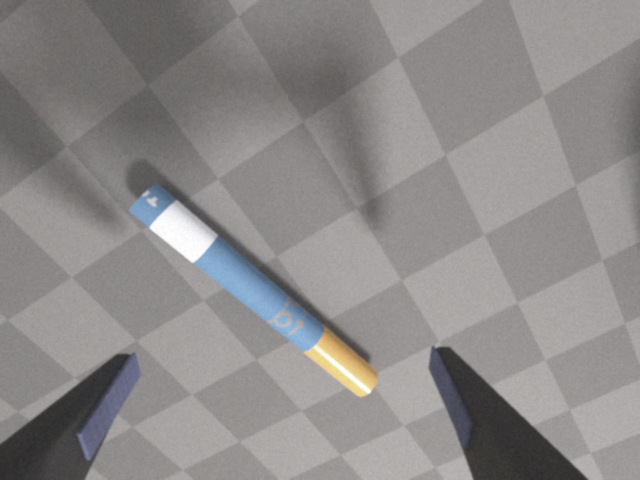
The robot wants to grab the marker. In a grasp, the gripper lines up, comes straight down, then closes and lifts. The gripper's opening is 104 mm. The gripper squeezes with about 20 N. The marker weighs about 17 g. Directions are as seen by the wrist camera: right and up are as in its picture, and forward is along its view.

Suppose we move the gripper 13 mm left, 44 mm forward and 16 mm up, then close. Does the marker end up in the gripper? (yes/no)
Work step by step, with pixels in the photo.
Open fingertips: (158, 299) and (375, 295)
Their height above the table: 5 mm
Way in: clear.
The fingers overlap it by 11 mm from their tips.
Width at the pads: 31 mm
Once gripped, the pads press on it head-on.
Weight: about 17 g
Center of mass: (268, 300), 0 mm horizontally from the middle of where it's gripped
The pads can hold that.
Answer: yes

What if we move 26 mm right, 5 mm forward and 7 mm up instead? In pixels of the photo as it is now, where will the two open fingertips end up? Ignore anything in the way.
(217, 340) and (496, 334)

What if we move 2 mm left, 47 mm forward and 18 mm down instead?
(184, 365) and (396, 361)

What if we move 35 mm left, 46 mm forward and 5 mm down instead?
(114, 340) and (329, 336)

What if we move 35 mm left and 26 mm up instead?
(39, 289) and (332, 284)
